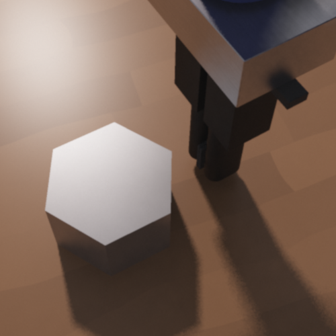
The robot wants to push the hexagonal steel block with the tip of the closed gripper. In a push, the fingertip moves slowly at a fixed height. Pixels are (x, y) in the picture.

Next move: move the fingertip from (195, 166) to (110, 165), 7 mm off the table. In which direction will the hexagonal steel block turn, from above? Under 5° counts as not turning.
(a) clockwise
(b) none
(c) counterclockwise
c
